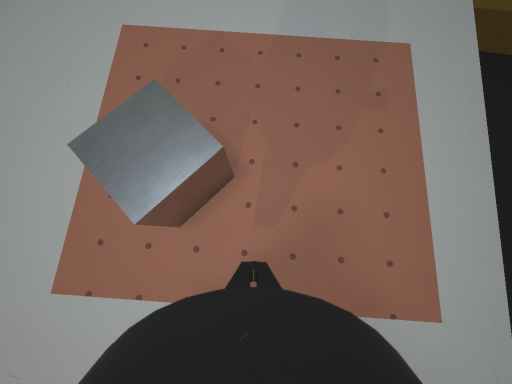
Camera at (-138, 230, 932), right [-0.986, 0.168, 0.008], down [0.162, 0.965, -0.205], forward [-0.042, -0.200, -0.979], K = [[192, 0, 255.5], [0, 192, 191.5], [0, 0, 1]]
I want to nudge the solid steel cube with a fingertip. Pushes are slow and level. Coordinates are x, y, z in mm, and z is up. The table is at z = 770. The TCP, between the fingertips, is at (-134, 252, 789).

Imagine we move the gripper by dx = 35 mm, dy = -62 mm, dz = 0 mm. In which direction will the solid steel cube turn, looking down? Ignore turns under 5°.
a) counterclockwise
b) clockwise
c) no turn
c

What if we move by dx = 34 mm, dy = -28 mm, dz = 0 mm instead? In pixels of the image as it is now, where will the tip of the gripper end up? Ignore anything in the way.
(201, 233)

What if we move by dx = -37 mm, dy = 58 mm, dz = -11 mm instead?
(318, 338)

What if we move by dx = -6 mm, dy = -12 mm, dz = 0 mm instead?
(259, 245)

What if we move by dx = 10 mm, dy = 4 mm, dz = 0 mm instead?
(240, 273)

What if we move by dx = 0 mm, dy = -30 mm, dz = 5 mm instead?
(246, 222)
